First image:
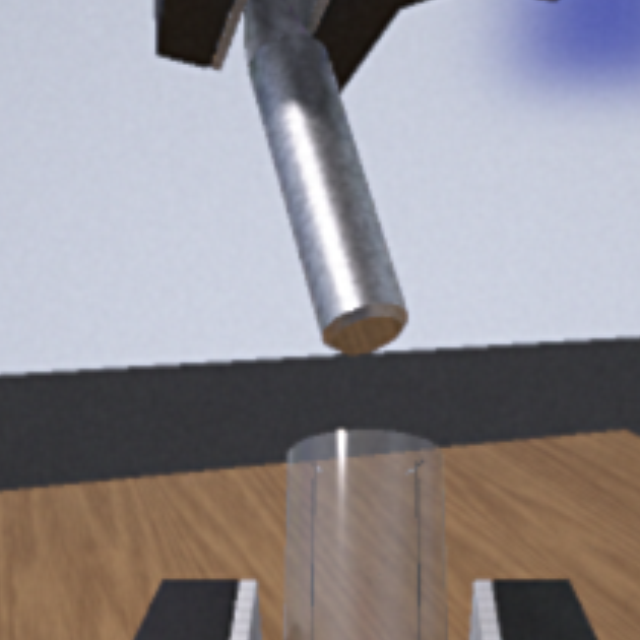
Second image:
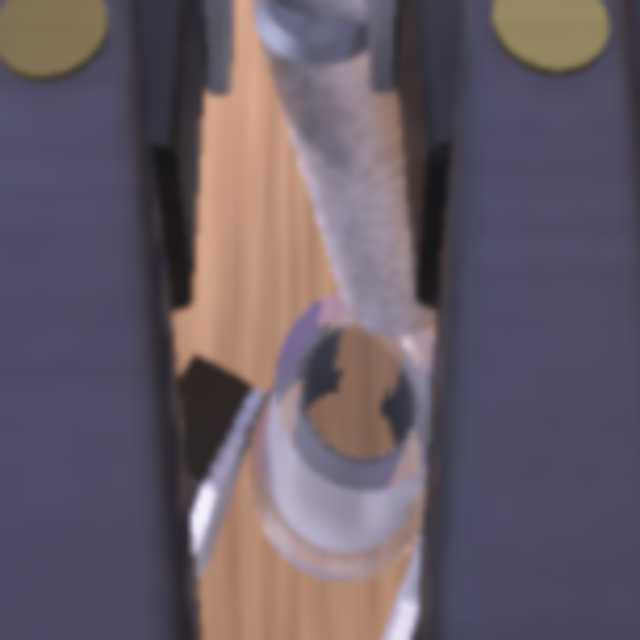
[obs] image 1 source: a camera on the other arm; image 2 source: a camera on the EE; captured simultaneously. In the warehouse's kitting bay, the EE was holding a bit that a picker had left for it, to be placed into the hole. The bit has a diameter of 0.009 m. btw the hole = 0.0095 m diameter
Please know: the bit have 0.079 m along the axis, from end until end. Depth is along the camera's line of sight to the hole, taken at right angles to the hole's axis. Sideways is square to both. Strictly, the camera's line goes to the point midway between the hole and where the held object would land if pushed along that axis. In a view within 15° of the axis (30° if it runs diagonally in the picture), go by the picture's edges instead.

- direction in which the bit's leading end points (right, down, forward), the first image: [0.25, 0.91, -0.32]
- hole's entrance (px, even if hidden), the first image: x=365, y=458
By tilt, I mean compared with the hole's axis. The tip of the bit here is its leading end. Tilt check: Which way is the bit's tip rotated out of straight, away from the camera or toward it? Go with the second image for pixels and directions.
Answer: The tip is rotated 2° toward the camera.
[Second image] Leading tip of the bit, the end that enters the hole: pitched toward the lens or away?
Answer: Toward the lens
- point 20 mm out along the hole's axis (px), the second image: x=386, y=298
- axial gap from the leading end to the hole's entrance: 14.2 mm
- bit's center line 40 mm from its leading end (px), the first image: x=277, y=29
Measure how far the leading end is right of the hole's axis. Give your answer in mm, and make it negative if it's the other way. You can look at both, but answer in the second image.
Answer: 0.5
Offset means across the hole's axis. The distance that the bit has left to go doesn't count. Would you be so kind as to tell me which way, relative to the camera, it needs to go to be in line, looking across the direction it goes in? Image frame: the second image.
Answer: Toward the camera
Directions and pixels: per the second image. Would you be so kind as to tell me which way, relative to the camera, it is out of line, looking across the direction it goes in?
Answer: Away from the camera
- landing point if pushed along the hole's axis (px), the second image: x=381, y=341
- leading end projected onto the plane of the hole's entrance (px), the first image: x=367, y=471
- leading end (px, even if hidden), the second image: x=399, y=278
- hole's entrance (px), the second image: x=362, y=385
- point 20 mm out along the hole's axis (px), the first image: x=365, y=265
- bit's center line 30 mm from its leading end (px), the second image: x=337, y=42
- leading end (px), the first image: x=367, y=335
